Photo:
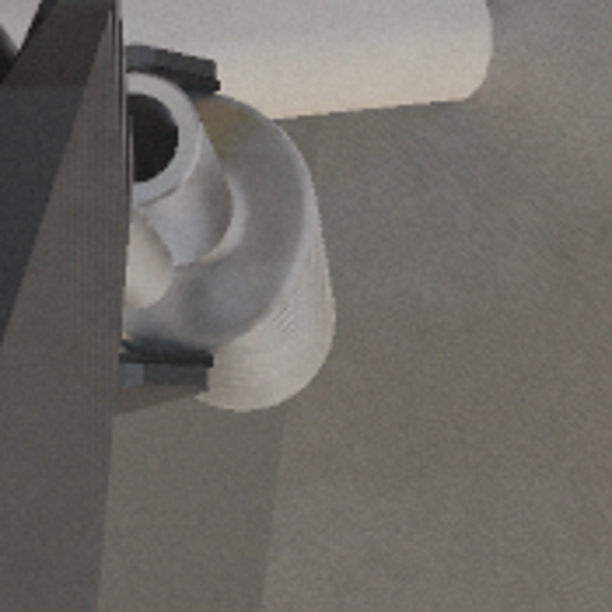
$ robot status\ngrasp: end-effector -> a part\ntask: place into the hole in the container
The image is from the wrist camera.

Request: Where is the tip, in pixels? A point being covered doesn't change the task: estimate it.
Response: [133, 269]
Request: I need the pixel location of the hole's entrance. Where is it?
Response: [131, 138]
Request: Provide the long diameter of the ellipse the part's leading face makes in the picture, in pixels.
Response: 82
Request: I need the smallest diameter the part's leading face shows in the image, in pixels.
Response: 78
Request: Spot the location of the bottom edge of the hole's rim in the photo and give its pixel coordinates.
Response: [128, 184]
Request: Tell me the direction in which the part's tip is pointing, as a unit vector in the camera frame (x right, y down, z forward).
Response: [-0.03, 0.30, 0.95]
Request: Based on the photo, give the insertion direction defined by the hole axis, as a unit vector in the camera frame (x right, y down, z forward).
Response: [-0.03, 0.30, 0.95]
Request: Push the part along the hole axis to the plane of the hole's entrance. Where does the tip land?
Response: [136, 271]
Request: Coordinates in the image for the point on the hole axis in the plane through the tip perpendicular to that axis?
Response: [128, 134]
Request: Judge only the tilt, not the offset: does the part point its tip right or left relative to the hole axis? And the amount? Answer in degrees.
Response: Unclear from this view: probably between 5 degrees left and 31 degrees right. A closer look or another angle would help.
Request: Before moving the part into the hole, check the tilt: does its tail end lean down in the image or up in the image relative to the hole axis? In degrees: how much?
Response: Can't tell exactly from this view: probably between 26 degrees up and 11 degrees down. I'd look again from closer, or from another side.
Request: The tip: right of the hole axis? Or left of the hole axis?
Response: Right
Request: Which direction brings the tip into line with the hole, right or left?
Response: Left
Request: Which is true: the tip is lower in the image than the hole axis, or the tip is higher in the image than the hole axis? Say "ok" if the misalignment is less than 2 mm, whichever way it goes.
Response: Lower
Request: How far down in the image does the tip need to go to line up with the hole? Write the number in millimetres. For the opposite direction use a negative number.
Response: -11.8
